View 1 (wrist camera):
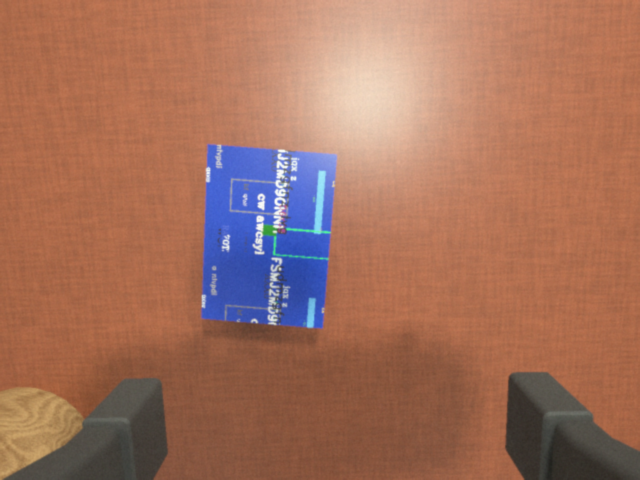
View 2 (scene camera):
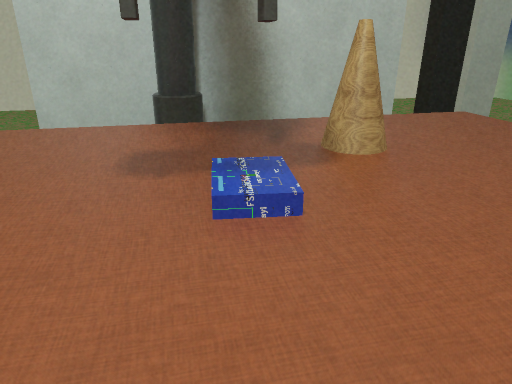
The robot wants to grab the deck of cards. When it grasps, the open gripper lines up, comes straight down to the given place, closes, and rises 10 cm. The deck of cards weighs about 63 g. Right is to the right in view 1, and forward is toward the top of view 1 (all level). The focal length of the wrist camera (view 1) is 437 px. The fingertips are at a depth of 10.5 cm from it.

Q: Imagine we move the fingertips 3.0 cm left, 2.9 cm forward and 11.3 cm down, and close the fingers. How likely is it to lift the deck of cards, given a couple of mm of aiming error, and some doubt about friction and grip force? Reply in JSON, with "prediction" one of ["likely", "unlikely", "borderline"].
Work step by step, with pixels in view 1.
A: Open fingertips: [186, 232] and [354, 228]
Their height above the table: 0.6 cm
Way in: clear.
The fingers overlap it by 1.1 cm from their tips.
Width at the pads: 6.0 cm
Once gripped, the pads press on it about 5° from head-on.
Weight: about 63 g
Center of mass: [269, 236], 0.3 cm horizontally from the middle of where it's gripped
The pads can hold that.
Answer: {"prediction": "likely"}

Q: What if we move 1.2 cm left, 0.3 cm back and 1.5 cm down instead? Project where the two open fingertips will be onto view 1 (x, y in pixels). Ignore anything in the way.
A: [143, 395] and [439, 391]
